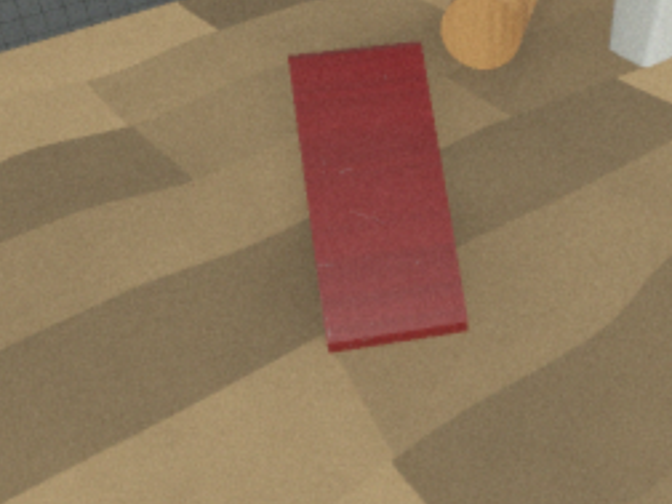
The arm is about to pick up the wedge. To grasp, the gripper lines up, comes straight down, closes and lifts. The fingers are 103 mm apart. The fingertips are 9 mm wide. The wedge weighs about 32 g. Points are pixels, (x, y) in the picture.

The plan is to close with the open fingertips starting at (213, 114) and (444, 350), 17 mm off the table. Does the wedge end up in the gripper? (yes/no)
no
